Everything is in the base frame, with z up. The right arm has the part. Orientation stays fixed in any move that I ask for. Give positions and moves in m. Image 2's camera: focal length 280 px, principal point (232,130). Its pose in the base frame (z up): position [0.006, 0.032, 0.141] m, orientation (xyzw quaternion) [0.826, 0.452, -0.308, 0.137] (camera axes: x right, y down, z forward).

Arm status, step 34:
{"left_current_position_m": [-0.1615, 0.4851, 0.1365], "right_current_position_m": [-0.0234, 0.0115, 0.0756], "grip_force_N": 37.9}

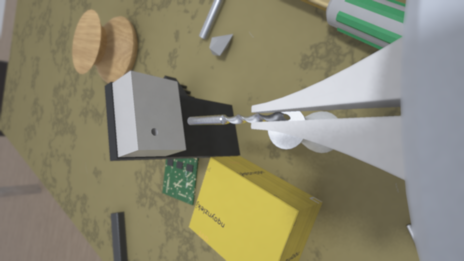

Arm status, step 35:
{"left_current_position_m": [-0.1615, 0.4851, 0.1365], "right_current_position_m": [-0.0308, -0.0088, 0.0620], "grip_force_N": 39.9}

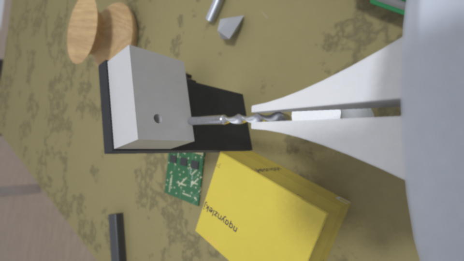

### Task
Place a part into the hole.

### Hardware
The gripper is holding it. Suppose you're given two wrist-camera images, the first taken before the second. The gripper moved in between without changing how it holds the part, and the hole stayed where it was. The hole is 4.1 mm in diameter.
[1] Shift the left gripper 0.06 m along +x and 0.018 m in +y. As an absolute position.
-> [-0.1015, 0.5031, 0.1365]
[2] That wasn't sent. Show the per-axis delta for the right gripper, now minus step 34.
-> [-0.0074, -0.0203, -0.0136]
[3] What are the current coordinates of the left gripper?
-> [-0.1615, 0.4851, 0.1365]
